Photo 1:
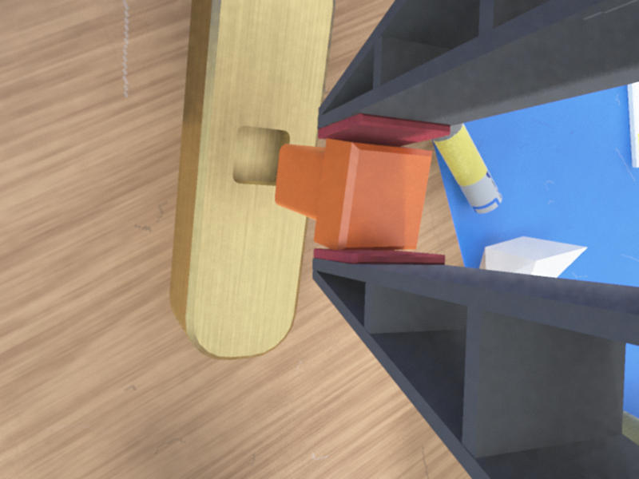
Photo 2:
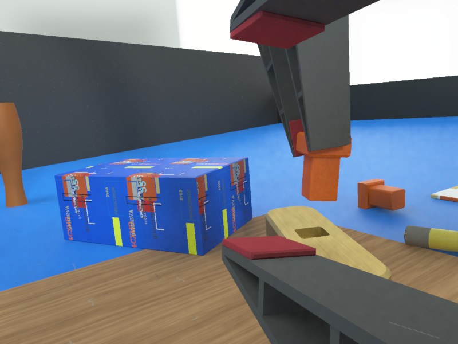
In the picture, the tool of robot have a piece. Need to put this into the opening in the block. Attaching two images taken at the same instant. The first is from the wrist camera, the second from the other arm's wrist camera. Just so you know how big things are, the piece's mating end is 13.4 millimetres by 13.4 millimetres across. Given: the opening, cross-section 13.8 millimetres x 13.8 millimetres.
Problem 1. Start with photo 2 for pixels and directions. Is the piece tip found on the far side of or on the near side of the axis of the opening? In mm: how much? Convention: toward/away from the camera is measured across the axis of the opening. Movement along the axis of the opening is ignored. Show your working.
Photo 2: tip at (318, 197), opening at (311, 232)
Photo 1: tip at (302, 176), opening at (261, 156)
Let g be the gap along the axis, d the offset away from photo 2's camera, and s the offset to the right in photo 2
s ≈ 3.9 mm
In photo 2 it looks 15.6 mm out along the axis: 0.95 g + 0.33 d = 15.6
In photo 1 it looks 1.3 mm across the axis (down is positive): -1.0 d + 0.1 s = 1.3
Solving: g = 16.7 mm, d = -0.9 mm
So: near side, 0.9 mm
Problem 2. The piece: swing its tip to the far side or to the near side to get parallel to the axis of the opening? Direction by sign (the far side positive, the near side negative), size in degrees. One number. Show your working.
If it were straight, the piece would be seen about 76° from end-on
It's seen about 78° from end-on
Its rear end leans 78 - 76 = 2° to the far side, so its tip points to the near side
So: 2
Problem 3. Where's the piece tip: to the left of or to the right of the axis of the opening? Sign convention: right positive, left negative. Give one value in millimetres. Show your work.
Tip at (318, 197), opening at (311, 232)
Gap along the axis ≈ 16.8 mm
Pushed straight in, it lands at (320, 232)
Its miss has a component of 8.4 px right
Scale that way ≈ 2.18 px/mm
Offset = 8.4 / 2.18 = 3.9 mm
So: 3.9
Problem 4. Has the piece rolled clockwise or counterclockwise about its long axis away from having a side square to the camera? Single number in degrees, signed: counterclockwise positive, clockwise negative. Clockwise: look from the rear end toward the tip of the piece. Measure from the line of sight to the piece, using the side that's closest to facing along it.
20
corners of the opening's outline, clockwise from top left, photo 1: (237, 124), (291, 131), (284, 186), (231, 183)
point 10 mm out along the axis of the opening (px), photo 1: (277, 161)
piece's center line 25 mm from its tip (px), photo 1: (374, 196)
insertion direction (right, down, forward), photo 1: [-0.45, -0.24, 0.86]
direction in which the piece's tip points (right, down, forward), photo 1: [-0.55, -0.24, 0.80]
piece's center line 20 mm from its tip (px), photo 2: (321, 154)
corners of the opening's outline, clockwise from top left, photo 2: (293, 229), (320, 226), (331, 235), (301, 238)
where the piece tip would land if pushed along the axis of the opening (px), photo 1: (273, 166)
